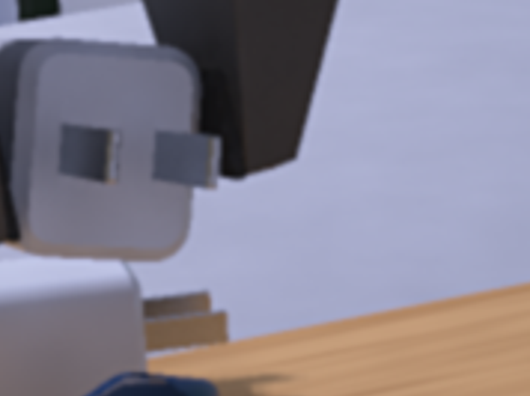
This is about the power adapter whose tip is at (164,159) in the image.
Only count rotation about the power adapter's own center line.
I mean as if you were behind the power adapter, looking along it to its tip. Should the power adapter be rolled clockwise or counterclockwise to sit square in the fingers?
Clockwise
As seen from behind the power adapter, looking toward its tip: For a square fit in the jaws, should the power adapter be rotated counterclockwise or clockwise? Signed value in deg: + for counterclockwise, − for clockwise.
-18
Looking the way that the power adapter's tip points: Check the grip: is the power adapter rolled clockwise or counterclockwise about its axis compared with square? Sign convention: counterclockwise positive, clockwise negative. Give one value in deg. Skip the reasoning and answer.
+18
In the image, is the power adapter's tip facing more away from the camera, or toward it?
Toward
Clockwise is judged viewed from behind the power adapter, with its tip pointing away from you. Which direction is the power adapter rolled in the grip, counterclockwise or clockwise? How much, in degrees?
18 degrees counterclockwise
